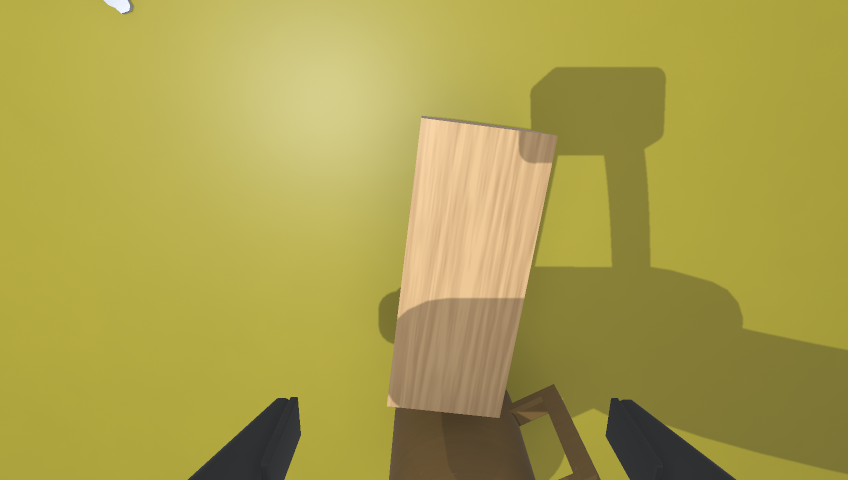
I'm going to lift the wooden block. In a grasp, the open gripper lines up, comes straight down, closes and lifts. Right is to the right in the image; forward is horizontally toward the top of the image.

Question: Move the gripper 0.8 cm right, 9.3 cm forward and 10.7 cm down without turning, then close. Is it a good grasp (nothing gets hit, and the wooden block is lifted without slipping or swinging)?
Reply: No.

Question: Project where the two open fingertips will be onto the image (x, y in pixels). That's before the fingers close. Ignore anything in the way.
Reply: (362, 97) and (557, 99)

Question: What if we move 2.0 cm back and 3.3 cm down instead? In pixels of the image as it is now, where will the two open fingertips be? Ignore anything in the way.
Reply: (327, 401) and (566, 402)

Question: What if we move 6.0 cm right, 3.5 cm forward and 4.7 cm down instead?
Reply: (484, 254) and (726, 255)

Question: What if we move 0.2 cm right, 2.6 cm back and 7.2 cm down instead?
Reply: (348, 359) and (543, 360)

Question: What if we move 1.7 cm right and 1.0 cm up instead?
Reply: (352, 438) and (682, 439)
